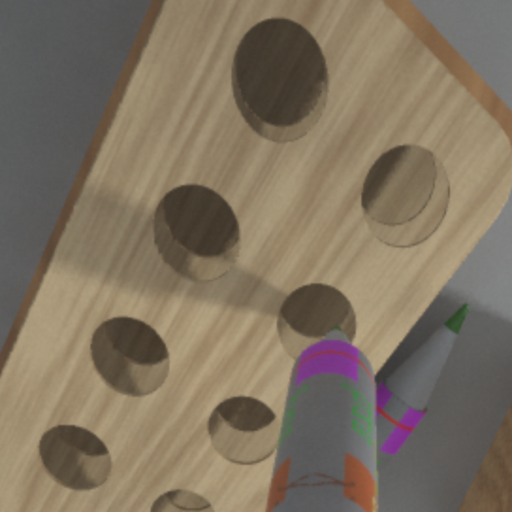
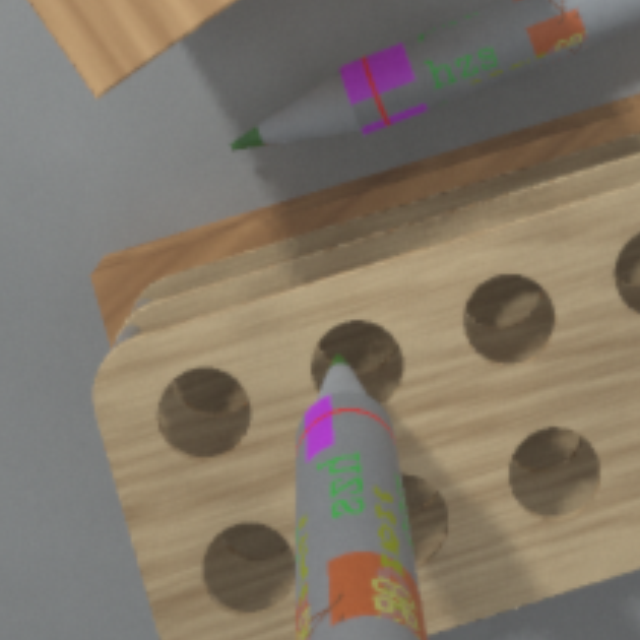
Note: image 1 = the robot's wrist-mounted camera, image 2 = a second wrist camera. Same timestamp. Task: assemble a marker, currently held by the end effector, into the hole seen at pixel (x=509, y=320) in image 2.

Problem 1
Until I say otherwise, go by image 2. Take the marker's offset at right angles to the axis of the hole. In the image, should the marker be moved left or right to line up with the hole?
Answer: Right

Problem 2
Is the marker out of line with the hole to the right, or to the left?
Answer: left

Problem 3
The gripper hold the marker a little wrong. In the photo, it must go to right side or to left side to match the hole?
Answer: Right side

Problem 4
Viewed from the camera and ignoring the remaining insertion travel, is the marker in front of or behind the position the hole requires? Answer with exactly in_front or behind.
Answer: behind

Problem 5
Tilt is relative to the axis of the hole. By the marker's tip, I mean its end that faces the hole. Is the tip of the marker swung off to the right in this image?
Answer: No.

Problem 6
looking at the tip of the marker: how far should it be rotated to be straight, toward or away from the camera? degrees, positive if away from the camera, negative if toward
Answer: +3°

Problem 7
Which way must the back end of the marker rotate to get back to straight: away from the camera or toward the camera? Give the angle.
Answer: Toward the camera, 3°
